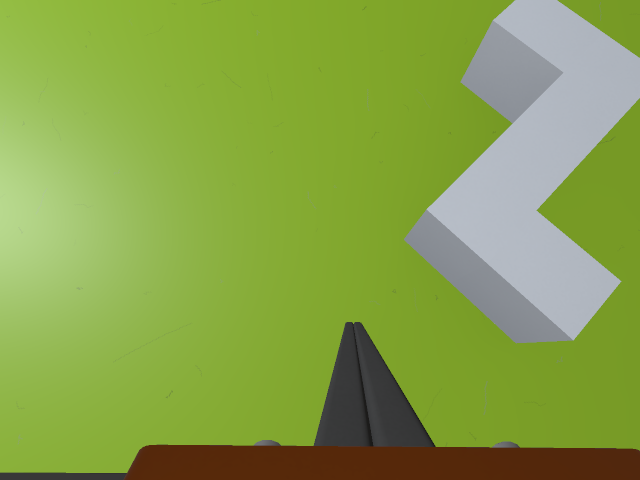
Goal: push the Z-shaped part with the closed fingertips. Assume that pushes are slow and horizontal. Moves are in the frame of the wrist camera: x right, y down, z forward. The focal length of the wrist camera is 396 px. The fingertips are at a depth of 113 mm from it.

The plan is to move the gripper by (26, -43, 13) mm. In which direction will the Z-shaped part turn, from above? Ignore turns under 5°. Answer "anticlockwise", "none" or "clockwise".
clockwise

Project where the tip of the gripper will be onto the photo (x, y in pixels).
(430, 189)
